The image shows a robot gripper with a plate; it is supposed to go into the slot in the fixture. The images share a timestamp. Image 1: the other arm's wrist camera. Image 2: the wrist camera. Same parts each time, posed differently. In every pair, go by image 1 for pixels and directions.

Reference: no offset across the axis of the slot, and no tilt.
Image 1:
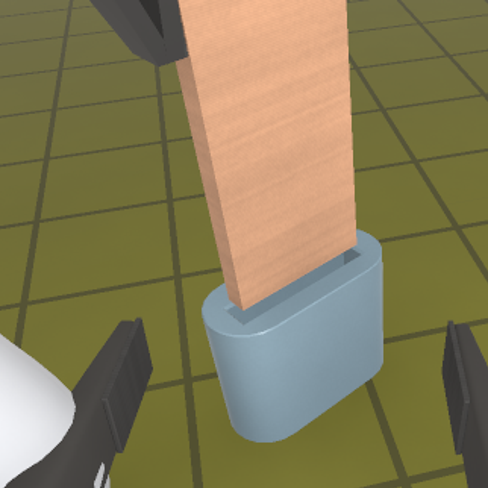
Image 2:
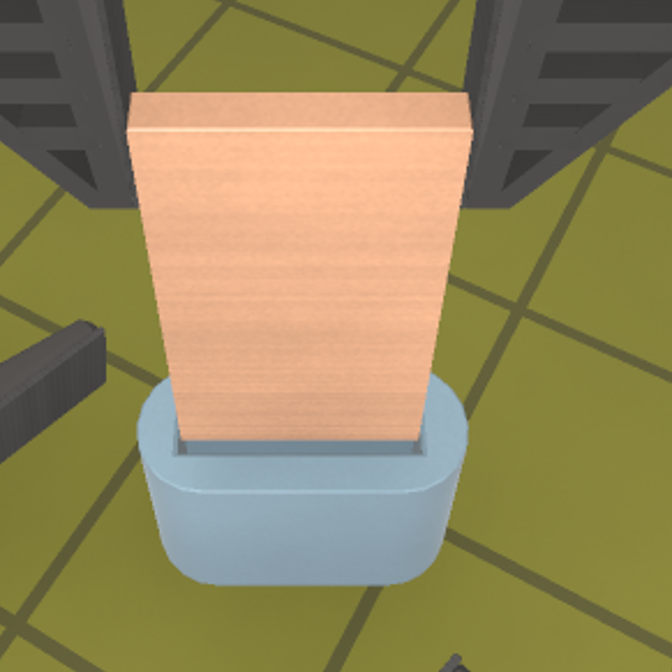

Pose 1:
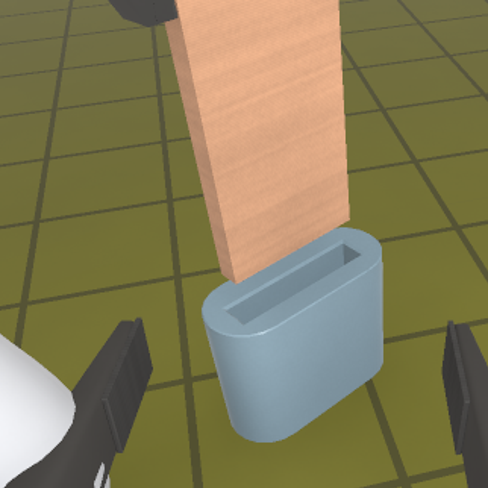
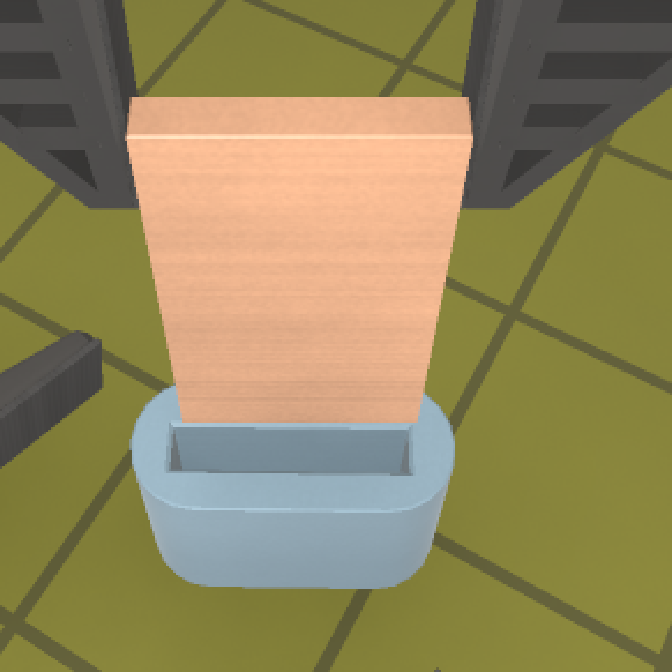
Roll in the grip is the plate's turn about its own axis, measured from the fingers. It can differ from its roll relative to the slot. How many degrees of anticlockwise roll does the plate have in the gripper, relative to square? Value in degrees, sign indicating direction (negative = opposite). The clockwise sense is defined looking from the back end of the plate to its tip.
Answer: 0

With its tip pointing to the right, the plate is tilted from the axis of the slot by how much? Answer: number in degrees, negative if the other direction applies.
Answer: 0

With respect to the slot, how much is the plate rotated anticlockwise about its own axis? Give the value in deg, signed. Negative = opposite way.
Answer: 1
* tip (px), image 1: [288, 246]
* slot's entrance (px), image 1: [296, 279]

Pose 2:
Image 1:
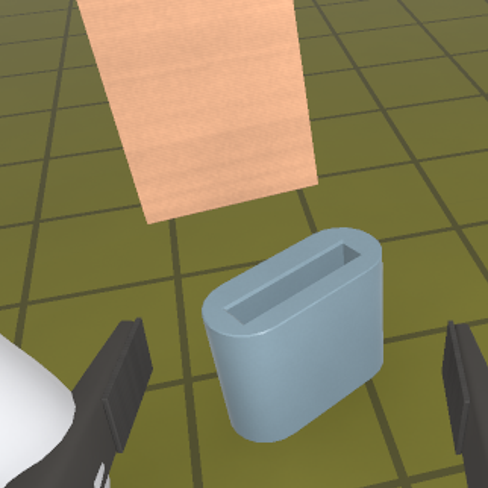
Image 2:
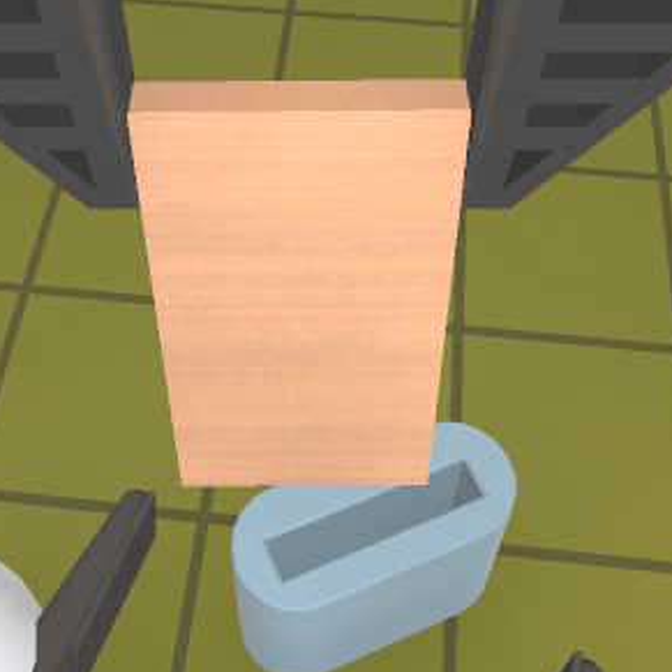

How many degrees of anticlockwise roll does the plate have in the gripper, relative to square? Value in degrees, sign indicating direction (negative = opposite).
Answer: 0

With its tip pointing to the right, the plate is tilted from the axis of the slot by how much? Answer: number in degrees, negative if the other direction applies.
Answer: 2

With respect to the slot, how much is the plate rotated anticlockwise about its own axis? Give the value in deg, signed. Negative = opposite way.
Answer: -23
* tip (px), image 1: [232, 199]
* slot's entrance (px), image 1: [296, 279]
